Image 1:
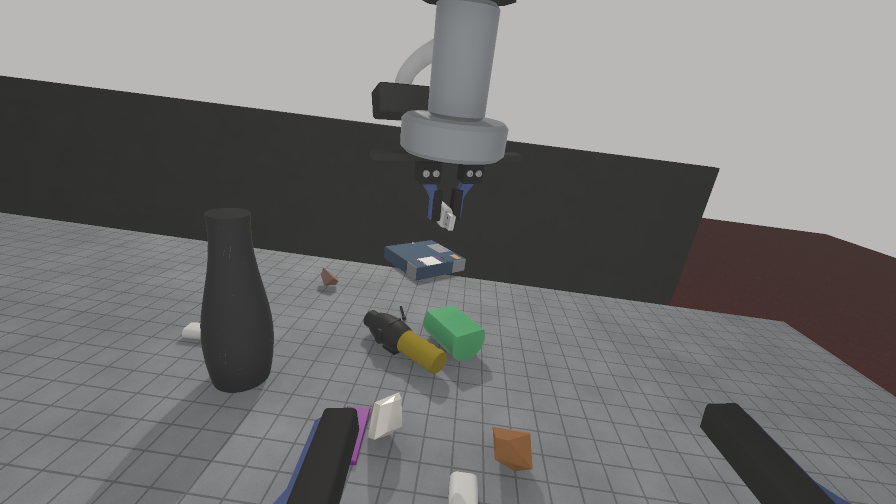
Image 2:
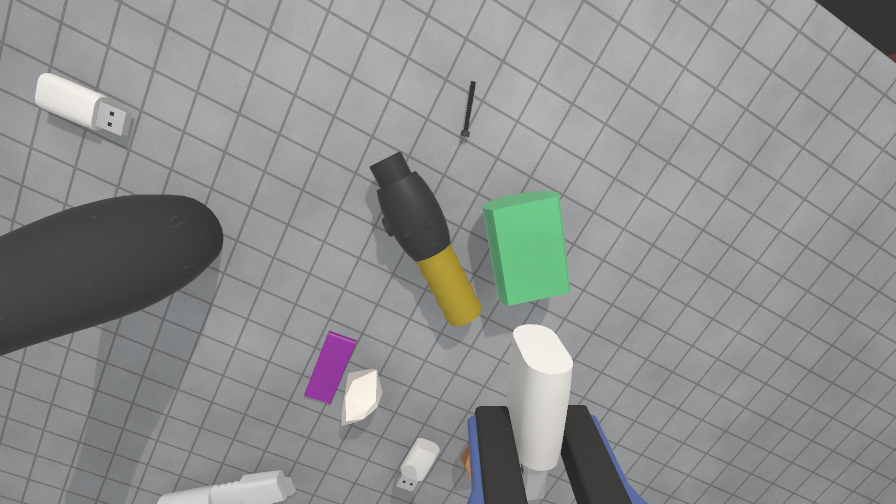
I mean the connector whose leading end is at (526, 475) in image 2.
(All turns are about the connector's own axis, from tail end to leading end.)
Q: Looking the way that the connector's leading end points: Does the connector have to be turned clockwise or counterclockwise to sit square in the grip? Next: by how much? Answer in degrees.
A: Clockwise, 6 degrees
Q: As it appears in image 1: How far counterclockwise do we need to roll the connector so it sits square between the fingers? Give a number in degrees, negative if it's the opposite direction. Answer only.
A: 6
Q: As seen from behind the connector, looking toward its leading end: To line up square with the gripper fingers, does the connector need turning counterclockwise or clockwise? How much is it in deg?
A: Clockwise, 6 degrees
